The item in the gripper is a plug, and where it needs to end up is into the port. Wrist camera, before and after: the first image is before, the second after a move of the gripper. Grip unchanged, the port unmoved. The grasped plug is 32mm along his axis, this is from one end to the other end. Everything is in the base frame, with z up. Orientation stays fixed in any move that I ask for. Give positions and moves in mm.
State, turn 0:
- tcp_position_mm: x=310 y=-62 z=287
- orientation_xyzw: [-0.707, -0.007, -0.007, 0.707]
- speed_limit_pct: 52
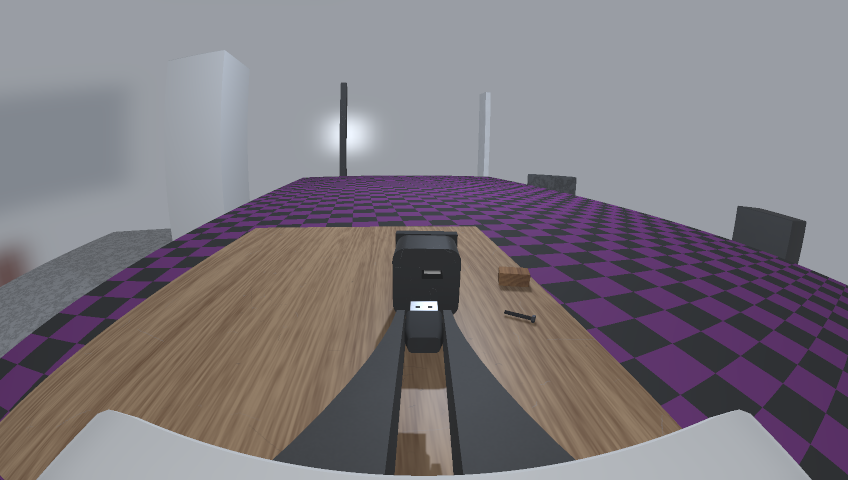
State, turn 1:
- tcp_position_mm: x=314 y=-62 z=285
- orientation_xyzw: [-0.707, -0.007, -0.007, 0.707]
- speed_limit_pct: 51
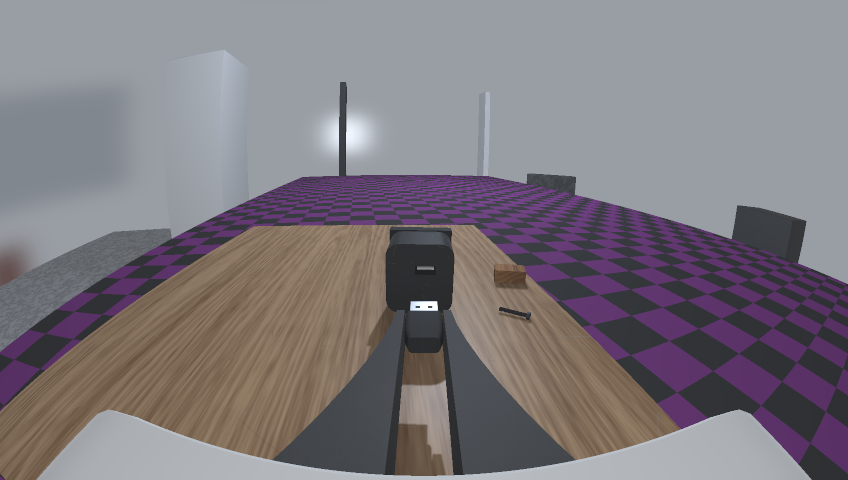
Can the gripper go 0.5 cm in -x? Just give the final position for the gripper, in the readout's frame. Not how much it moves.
x=309 y=-62 z=285
